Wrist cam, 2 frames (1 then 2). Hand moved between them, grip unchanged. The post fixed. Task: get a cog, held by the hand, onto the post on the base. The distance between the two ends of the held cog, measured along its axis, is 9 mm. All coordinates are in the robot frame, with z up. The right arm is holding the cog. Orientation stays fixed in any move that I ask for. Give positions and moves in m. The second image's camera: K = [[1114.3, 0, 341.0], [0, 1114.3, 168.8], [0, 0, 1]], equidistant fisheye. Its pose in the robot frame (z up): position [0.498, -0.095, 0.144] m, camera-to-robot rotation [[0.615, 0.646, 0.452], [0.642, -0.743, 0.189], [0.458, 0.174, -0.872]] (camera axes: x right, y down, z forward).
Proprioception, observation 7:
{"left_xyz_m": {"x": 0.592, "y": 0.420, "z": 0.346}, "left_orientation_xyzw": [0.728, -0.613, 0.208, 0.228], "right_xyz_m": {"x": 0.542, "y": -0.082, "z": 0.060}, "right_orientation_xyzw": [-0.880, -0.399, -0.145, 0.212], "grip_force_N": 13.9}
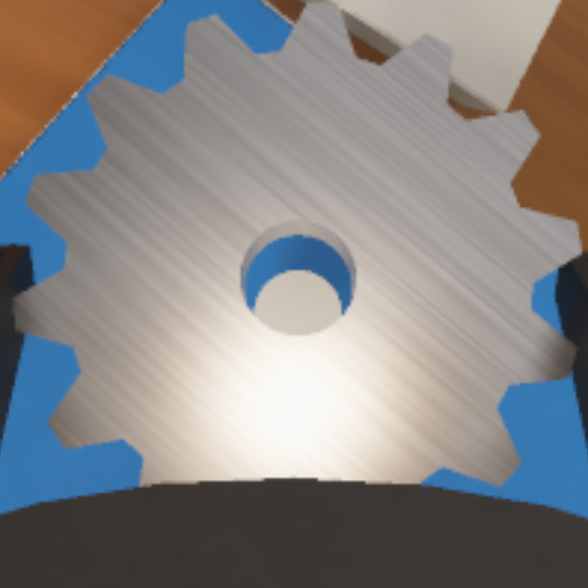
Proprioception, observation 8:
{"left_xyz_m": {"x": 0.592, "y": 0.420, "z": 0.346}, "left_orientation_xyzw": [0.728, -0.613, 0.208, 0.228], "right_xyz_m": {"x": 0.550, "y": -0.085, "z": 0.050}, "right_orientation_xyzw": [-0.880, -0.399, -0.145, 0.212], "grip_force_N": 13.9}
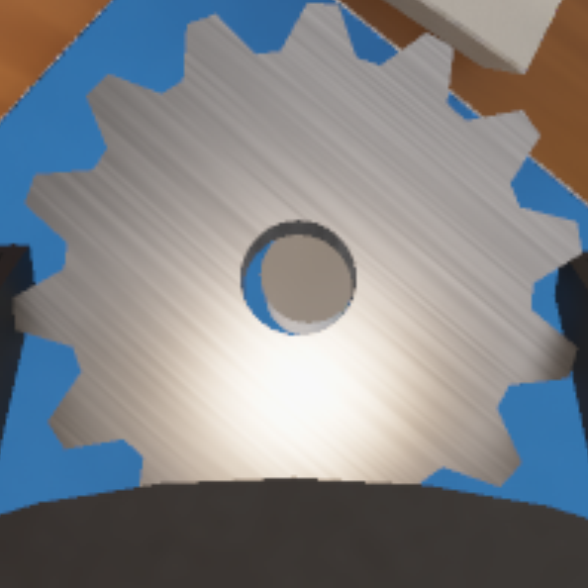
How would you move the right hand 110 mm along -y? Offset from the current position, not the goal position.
{"x": 0.000, "y": -0.110, "z": 0.000}

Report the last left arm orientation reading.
[0.728, -0.613, 0.208, 0.228]

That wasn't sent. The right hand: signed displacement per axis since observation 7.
{"x": 0.008, "y": -0.003, "z": -0.010}
